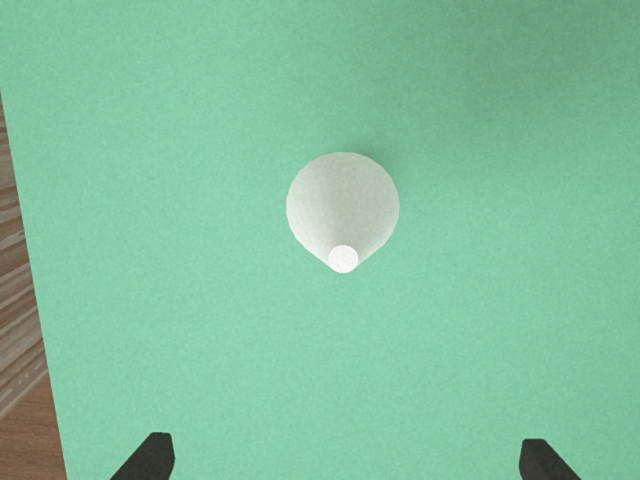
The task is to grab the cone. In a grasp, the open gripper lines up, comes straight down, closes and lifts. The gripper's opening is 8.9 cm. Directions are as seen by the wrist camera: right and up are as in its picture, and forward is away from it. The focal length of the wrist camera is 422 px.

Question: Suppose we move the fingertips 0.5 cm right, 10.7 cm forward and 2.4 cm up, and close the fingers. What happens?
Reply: The fingers miss it, and close on air.
